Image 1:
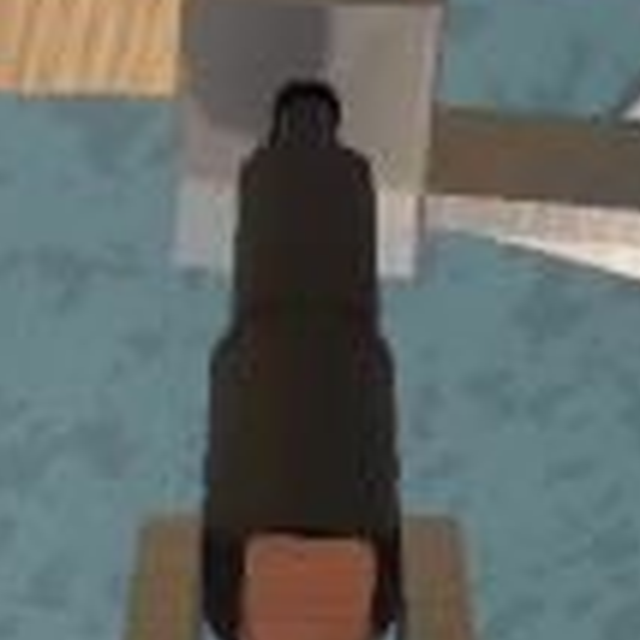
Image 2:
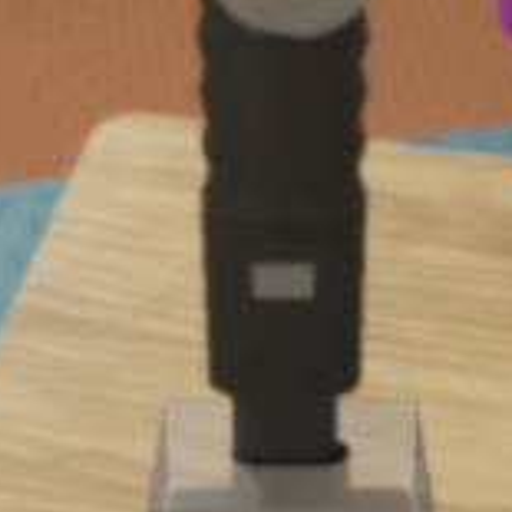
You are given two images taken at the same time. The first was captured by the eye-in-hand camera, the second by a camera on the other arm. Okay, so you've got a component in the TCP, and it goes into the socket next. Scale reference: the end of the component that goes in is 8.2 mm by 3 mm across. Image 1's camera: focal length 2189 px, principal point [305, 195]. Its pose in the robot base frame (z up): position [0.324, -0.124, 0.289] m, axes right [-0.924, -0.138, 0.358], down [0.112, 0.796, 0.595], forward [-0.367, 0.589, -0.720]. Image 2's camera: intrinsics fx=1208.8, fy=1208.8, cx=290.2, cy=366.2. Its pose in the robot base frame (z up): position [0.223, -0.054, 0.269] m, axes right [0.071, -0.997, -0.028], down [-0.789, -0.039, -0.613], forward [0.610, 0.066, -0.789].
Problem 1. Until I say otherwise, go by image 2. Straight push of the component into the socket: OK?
Yes. It's lined up and straight, so slide it straight in.
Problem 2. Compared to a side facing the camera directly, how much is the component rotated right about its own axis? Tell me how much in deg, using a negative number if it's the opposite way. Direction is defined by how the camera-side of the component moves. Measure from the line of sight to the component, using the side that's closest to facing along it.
-0.4
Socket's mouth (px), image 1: [303, 143]
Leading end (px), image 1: [304, 150]
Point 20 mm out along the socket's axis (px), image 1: [303, 355]
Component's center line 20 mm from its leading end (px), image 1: [302, 364]
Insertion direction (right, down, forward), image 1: [0.00, -0.59, 0.80]
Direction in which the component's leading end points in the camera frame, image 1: [0.00, -0.60, 0.80]
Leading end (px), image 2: [285, 449]
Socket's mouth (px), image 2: [290, 451]
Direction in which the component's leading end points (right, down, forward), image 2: [0.00, 0.86, 0.51]
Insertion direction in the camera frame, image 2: [0.00, 0.86, 0.51]
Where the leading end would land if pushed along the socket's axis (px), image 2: [285, 451]
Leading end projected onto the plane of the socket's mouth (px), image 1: [304, 148]
